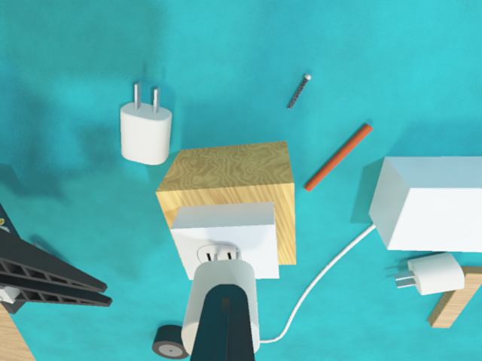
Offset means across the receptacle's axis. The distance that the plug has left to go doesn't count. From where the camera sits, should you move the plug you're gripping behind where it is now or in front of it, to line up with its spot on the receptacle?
Behind

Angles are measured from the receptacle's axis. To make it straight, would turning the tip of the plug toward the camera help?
Yes

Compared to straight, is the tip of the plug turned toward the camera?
No

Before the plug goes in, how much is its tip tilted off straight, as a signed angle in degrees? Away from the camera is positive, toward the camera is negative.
+10.0°

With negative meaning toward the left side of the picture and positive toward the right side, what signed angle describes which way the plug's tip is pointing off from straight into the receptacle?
-2.8°

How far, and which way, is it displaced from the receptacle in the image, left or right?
4.5 mm right

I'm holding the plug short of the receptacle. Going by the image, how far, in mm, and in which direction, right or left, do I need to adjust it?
4.5 mm, left

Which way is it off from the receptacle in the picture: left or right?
Right
